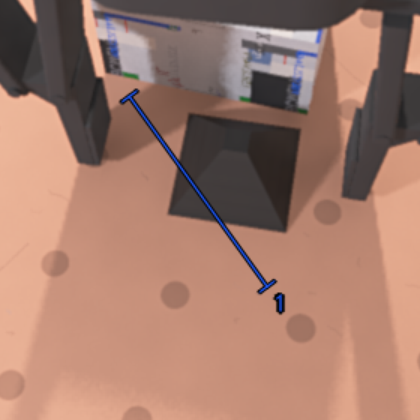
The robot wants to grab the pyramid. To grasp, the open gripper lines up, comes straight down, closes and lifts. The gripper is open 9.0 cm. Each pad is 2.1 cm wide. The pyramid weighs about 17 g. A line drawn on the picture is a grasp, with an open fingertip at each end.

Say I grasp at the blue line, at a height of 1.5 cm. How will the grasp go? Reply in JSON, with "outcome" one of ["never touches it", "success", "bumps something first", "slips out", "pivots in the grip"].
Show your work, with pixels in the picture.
Open fingertips: [129, 96] and [267, 286]
Way in: clear.
The fingers overlap it by 0.5 cm from their tips.
They meet a corner or a slope.
That's too steep for friction to hold.
Answer: {"outcome": "slips out"}
